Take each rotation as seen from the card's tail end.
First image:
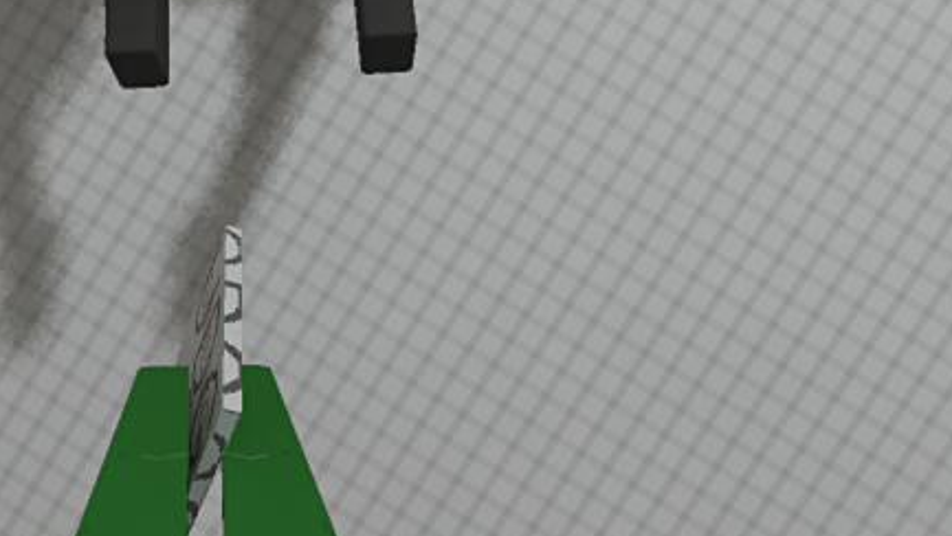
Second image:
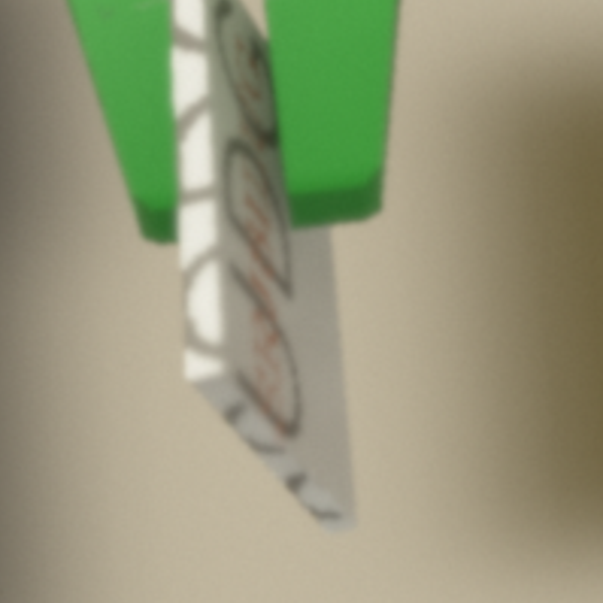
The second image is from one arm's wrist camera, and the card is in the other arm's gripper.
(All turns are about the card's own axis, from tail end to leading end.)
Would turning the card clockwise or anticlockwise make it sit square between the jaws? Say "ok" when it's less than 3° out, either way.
Anticlockwise
